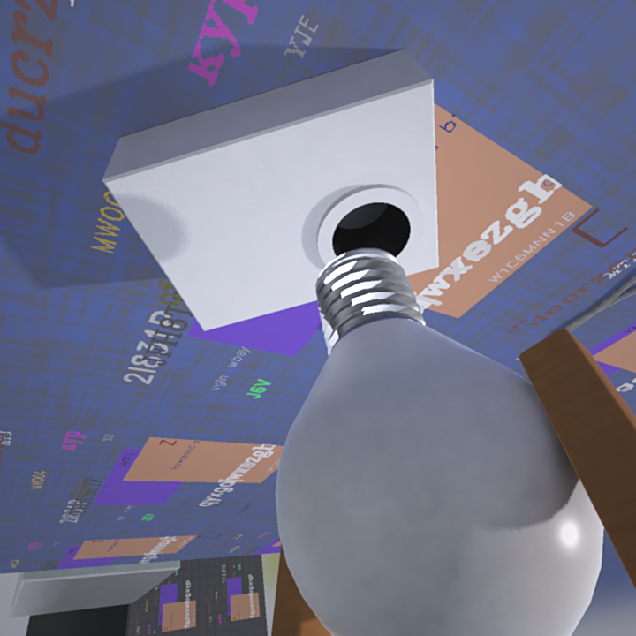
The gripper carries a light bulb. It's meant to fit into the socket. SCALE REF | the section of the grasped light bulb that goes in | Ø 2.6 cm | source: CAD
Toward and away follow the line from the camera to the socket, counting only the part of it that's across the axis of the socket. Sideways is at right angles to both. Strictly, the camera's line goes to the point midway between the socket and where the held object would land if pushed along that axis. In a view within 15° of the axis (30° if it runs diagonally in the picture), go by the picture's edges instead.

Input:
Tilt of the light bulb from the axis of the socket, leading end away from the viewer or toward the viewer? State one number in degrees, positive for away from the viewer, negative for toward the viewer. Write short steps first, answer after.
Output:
If it were straight, the light bulb would be seen about 43° from end-on
It's seen about 46° from end-on
Its rear end leans 46 - 43 = 3° away from the viewer, so its leading end points toward the viewer
Answer: -3
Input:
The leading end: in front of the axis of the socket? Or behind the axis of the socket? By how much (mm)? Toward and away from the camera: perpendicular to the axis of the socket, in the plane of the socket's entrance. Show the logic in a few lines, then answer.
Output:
Leading end at [358, 281], socket at [371, 237]
Gap along the axis ≈ 27.0 mm
Pushed straight in, it lands at [341, 227]
Its miss has a component of 20.7 px toward the viewer
Scale that way ≈ 2.41 px/mm
Offset = 20.7 / 2.41 = 8.6 mm
Answer: in front, 8.6 mm
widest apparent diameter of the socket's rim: 82 px
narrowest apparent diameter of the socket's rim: 63 px
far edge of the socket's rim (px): [380, 266]
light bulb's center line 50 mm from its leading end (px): [410, 446]
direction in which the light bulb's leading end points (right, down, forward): [-0.15, -0.74, 0.65]
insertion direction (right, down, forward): [-0.14, -0.71, 0.69]
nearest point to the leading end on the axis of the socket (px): [392, 291]
